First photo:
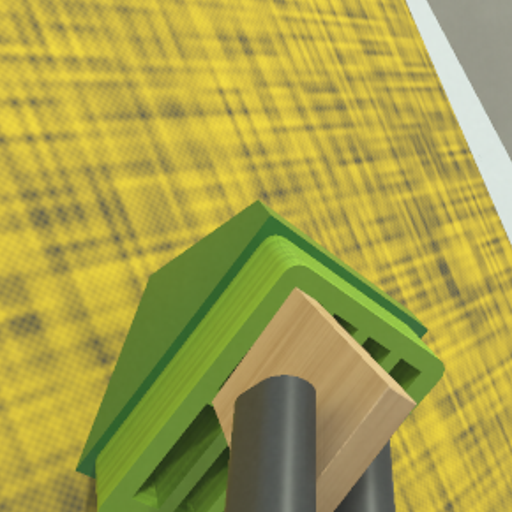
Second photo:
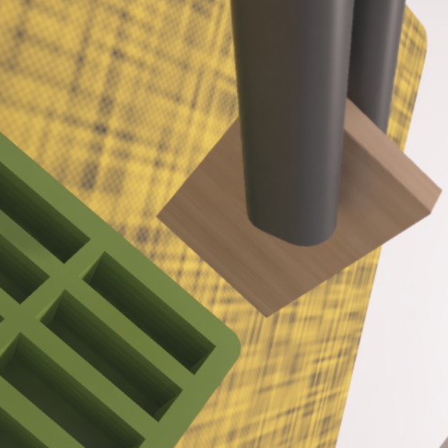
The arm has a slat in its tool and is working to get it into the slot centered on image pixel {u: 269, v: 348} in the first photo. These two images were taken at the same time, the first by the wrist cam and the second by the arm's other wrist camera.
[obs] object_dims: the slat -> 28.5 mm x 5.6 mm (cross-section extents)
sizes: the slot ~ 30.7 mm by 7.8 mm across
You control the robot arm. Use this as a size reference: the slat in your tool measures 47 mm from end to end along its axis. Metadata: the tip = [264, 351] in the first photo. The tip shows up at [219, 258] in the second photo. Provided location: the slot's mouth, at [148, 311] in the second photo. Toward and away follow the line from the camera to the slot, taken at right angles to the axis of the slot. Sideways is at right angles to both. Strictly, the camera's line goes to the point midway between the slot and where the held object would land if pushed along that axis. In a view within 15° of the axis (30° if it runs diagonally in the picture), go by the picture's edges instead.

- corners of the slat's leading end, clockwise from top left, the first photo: [295, 286], [316, 301], [234, 413], [211, 401]
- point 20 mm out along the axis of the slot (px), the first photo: [292, 393]
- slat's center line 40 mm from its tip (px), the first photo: [326, 452]
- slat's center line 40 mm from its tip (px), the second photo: [337, 154]
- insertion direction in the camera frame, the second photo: [-0.41, 0.47, 0.78]
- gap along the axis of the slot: 17.5 mm
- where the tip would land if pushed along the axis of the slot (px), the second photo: [192, 290]
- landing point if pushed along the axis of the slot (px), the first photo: [245, 314]
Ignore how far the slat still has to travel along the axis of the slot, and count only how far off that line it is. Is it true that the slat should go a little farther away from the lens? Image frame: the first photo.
Yes
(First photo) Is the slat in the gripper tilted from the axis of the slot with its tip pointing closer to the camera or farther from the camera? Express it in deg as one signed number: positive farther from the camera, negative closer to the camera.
+5
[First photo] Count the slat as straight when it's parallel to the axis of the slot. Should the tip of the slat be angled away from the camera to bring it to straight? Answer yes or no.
no
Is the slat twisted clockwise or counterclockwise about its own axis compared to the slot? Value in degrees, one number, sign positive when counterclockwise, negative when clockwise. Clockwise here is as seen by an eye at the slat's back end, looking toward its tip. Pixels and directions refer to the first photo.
0
